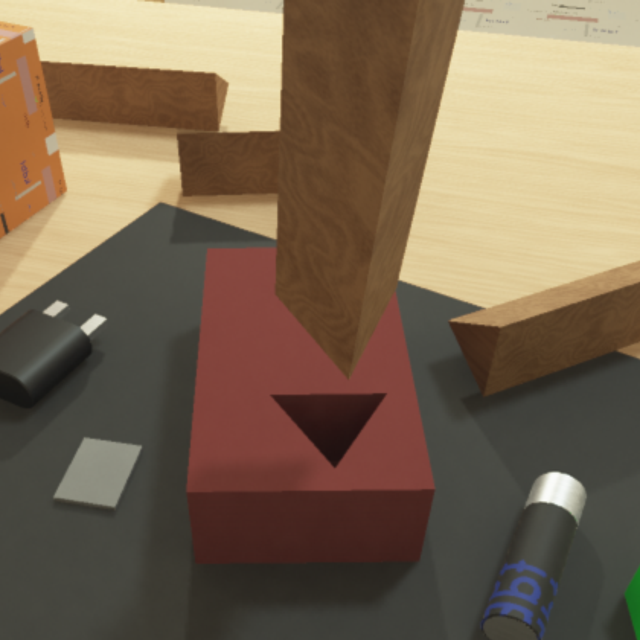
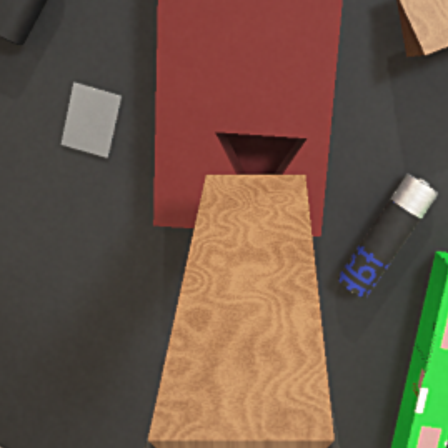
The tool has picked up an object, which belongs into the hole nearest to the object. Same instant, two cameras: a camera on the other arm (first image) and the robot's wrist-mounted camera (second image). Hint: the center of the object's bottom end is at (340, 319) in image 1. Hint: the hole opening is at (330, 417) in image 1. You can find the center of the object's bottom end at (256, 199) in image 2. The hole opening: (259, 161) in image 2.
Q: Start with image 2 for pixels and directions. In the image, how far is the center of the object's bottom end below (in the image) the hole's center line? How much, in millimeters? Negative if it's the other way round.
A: 7

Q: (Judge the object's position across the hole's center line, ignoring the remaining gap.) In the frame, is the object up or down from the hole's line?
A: It's down from the line in the frame.

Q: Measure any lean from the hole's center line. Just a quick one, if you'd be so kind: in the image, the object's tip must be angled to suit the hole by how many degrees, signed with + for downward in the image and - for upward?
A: +16°

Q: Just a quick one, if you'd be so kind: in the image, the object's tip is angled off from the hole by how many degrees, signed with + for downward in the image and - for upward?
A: -16°

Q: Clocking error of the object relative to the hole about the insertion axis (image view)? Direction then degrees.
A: CCW 4 deg

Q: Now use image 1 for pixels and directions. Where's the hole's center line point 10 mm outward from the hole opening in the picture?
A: (332, 395)

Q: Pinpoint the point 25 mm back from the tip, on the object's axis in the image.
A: (348, 261)

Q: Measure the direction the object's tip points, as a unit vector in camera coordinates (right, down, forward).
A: [0.00, 0.45, 0.89]

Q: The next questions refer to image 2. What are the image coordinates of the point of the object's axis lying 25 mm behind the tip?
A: (254, 235)

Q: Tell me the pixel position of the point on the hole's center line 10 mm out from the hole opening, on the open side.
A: (259, 165)

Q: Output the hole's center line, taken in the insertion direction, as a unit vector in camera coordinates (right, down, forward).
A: [0.00, -0.24, 0.97]

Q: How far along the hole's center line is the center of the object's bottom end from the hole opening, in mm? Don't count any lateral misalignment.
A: 46 mm

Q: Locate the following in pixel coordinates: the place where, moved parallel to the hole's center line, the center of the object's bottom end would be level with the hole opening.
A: (258, 178)

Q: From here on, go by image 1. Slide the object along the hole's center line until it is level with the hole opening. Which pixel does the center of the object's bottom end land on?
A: (332, 432)

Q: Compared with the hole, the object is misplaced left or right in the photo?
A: Right

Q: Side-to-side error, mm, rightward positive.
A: 1 mm
